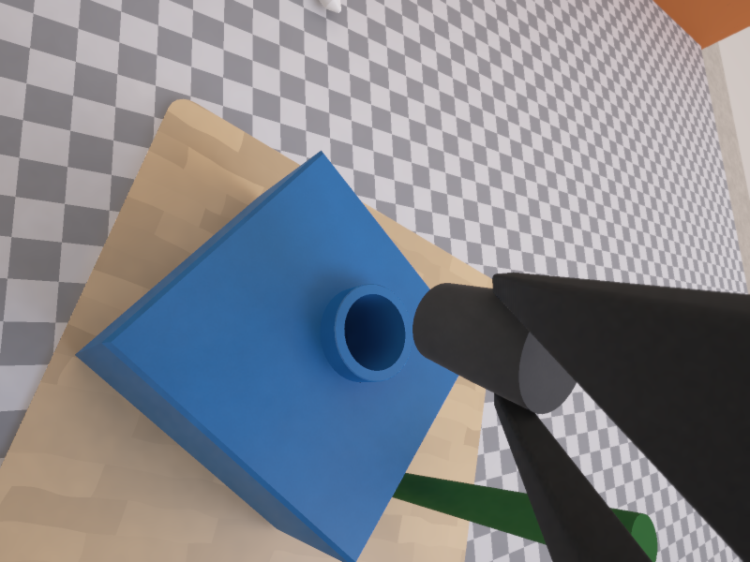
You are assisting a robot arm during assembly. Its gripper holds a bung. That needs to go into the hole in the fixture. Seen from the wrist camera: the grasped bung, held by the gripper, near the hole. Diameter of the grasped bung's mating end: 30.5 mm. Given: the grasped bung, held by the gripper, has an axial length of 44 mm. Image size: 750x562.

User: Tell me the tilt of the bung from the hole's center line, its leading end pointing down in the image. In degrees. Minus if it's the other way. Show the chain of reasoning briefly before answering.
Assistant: Leading end at [442, 321]
30 mm back along its center line: [513, 344]
If it were straight, that would be at [514, 310]
The difference has a component of 33.3 px down in the image
At about 3.38 px/mm, that's 33.3 / 3.38 = 9.9 mm
Its rear end leans asin(9.9 / 30) = 19° that way, so its leading end points up in the image
Answer: -19

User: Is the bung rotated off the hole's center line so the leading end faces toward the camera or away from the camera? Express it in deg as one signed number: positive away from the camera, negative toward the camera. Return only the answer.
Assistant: 1

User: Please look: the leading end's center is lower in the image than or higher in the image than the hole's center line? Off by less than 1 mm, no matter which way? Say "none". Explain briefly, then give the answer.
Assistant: Leading end at [442, 321], hole at [376, 331]
Gap along the axis ≈ 37.5 mm
Pushed straight in, it lands at [376, 331]
Its miss has a component of 0.1 px up in the image
Scale that way ≈ 2.47 px/mm
Offset = 0.1 / 2.47 = 0.0 mm
Answer: none
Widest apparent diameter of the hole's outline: 77 px
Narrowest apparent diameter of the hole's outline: 60 px
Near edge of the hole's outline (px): [344, 336]
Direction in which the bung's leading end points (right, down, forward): [-0.60, -0.16, 0.78]
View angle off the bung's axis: 47°
